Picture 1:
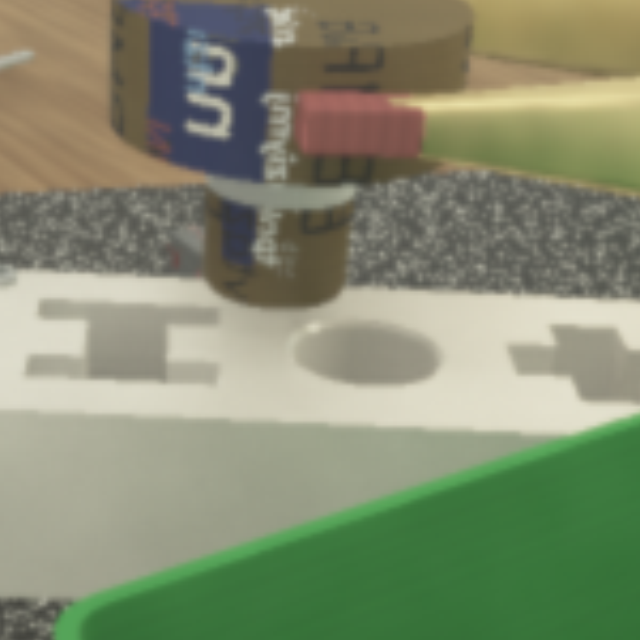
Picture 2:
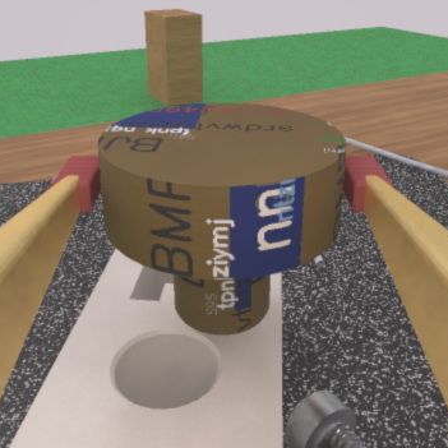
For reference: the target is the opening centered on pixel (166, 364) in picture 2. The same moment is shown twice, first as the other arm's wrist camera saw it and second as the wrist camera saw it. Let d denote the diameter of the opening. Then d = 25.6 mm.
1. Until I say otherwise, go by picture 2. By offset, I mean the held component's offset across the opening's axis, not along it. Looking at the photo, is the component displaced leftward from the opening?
No
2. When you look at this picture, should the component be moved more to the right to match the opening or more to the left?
left
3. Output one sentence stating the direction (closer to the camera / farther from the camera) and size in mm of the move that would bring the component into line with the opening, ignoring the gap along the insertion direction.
Move it 13.8 mm closer to the camera.
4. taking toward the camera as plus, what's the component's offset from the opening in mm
-13.8 mm
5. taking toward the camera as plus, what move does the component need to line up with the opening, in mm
+13.8 mm
